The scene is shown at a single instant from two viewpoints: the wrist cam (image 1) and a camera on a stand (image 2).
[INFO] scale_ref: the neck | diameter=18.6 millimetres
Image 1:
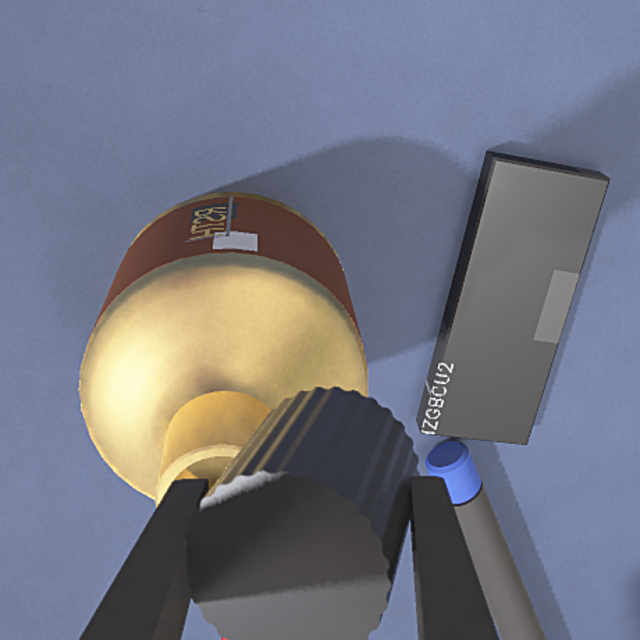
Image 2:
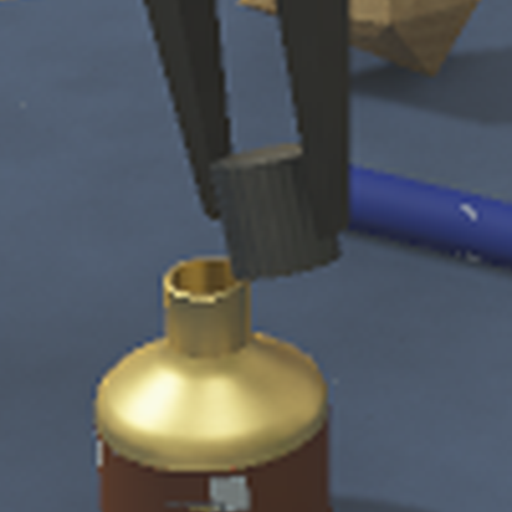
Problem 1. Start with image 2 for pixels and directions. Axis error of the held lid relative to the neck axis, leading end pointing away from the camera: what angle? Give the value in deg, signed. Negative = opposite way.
-18
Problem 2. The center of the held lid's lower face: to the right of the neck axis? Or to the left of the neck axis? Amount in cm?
Right, 1.74 cm
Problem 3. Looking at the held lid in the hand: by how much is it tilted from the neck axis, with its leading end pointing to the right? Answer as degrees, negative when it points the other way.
9
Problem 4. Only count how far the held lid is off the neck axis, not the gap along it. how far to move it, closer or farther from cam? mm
farther, 4.5 mm
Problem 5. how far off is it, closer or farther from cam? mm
closer, 4.5 mm
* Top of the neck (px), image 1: [220, 500]
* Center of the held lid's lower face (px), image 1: [335, 467]
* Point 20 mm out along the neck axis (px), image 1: [214, 603]
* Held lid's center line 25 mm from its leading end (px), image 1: [284, 570]
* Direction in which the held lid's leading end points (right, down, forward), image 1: [0.18, -0.19, 0.97]
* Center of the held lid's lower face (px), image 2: [287, 265]
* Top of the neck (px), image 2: [206, 276]
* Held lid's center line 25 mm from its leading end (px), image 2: [265, 155]
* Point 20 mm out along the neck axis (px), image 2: [203, 196]
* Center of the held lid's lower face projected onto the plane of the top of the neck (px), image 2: [287, 282]
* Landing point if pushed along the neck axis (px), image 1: [332, 449]
